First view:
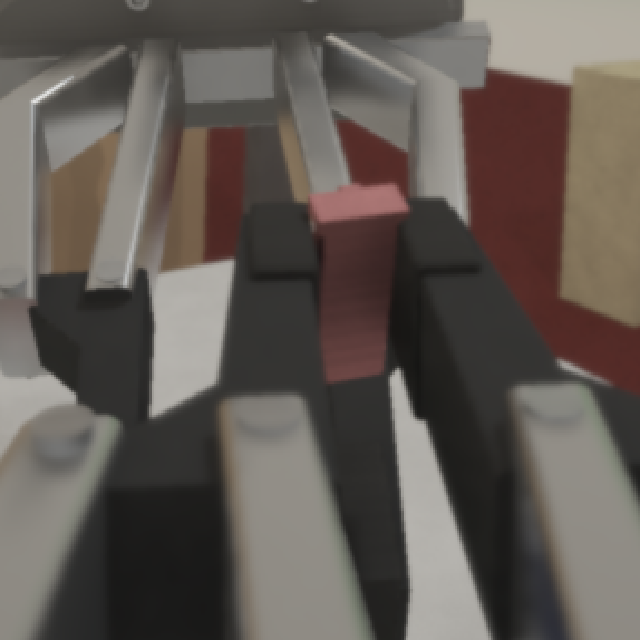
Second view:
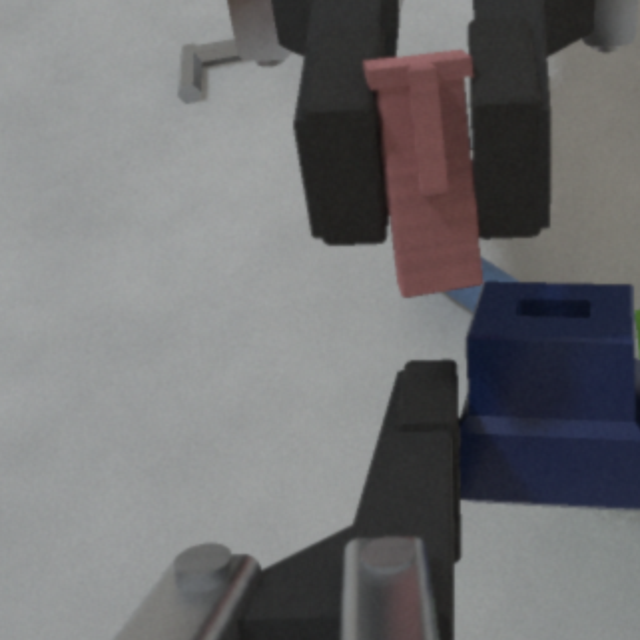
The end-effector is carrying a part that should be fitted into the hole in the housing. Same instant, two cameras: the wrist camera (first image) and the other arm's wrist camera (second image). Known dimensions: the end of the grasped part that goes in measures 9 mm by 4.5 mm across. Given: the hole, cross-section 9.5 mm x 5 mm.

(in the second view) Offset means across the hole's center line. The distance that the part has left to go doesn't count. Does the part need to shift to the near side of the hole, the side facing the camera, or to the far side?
far

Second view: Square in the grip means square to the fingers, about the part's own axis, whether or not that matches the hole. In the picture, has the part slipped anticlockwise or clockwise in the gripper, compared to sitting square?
anticlockwise

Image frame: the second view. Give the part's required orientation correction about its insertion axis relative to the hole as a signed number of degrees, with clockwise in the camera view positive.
20.7°

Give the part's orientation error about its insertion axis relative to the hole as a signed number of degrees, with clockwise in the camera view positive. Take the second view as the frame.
-20.7°

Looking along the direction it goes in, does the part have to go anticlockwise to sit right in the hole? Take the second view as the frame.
No

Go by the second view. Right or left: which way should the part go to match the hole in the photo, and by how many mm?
Right, 13.4 mm

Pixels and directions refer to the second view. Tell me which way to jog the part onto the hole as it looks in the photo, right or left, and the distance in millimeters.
Right, 13.4 millimeters

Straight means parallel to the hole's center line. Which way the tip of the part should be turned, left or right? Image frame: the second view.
It should be turned to the left.

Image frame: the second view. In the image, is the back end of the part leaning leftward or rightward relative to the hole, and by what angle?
Leftward, 2.4°
